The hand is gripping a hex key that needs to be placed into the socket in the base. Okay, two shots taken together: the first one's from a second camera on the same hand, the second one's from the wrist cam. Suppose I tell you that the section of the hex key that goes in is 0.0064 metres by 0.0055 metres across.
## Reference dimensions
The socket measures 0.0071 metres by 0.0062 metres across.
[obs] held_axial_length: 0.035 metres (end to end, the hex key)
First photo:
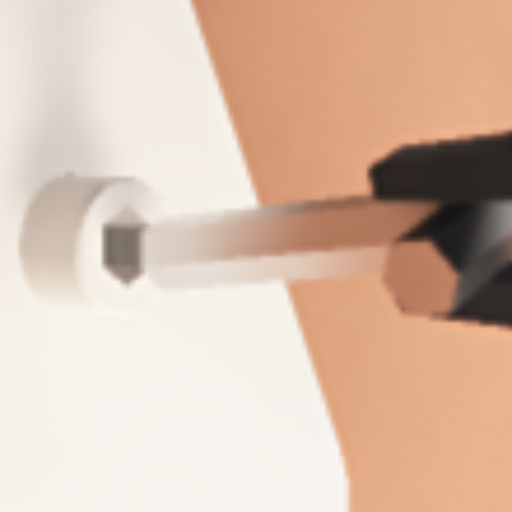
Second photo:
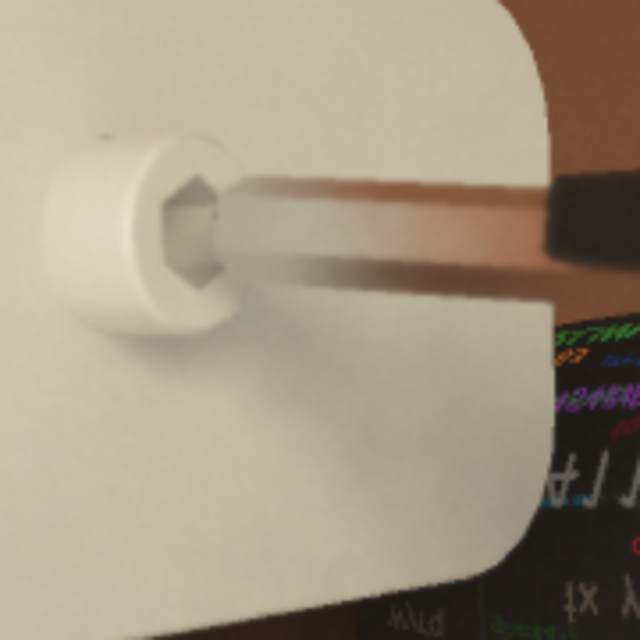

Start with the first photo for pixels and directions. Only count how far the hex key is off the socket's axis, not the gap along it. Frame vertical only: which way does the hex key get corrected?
Toward the top
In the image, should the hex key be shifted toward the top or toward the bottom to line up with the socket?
Toward the top
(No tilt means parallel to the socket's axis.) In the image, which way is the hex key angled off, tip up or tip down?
Tip down
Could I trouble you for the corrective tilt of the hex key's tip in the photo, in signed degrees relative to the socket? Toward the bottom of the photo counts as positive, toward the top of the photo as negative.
-6°
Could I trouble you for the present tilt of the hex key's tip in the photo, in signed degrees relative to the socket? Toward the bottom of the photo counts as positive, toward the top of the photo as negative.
+6°
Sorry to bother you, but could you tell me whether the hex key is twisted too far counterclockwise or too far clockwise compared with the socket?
Clockwise
